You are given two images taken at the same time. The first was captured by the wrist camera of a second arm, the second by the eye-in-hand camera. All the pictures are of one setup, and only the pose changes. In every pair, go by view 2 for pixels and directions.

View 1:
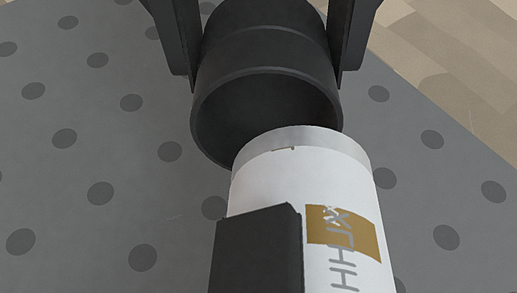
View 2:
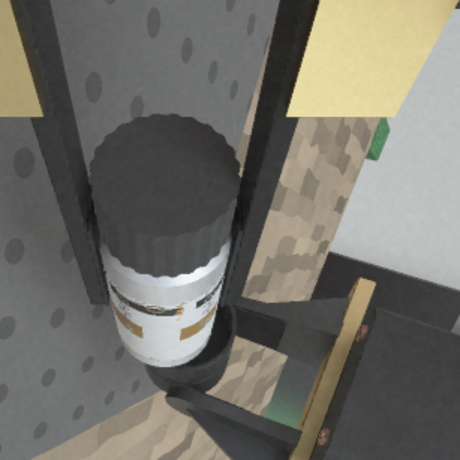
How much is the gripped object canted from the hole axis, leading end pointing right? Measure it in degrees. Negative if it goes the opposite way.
-2
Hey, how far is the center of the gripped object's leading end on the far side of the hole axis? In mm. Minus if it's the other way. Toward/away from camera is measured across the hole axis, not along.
-4.2
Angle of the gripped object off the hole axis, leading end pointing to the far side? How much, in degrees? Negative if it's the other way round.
-2
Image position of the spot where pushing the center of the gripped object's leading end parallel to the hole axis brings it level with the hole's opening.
[165, 335]

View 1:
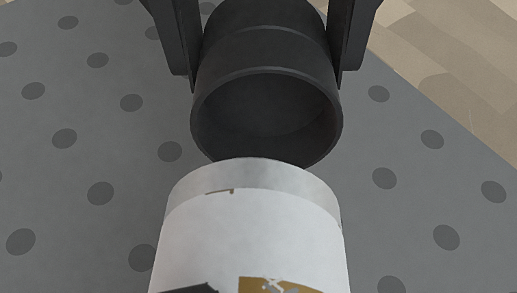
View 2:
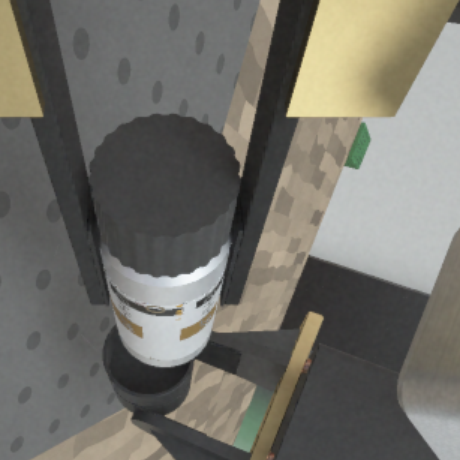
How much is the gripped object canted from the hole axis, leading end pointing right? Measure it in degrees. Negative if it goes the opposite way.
-1
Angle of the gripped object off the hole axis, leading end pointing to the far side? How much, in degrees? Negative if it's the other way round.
-2
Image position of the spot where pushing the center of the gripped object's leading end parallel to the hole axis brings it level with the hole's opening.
[165, 352]

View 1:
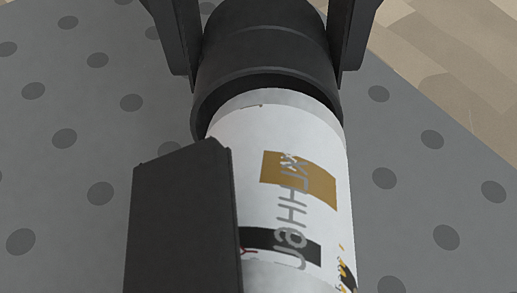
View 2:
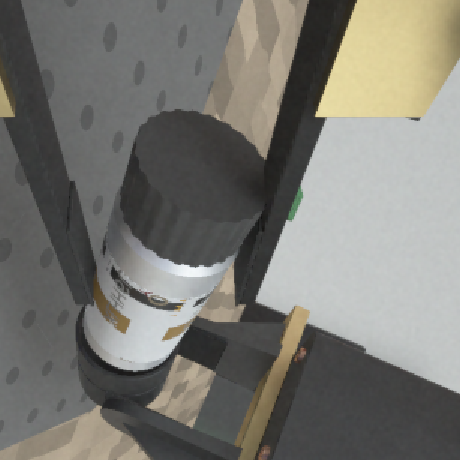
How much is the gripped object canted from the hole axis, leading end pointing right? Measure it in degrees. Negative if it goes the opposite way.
-8
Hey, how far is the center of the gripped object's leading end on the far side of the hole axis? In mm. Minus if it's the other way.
-1.9
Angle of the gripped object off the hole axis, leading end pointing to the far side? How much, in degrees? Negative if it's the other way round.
-4
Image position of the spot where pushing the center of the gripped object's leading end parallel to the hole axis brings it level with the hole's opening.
[128, 336]

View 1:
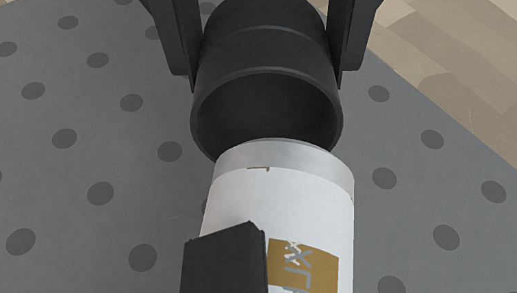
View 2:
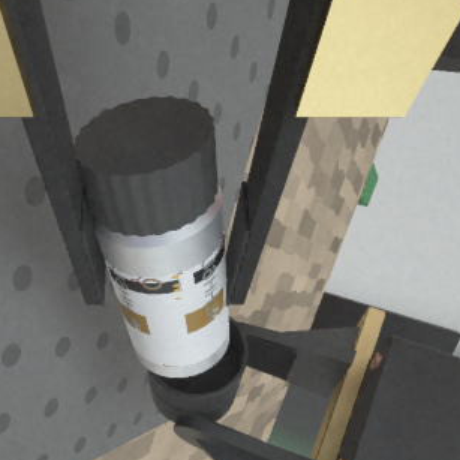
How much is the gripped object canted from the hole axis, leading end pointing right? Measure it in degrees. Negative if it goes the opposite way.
8
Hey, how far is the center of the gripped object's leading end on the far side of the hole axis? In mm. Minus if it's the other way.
-2.0
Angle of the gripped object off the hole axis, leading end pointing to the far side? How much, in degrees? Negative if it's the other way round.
-12
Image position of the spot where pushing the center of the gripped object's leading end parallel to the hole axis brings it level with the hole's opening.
[181, 354]
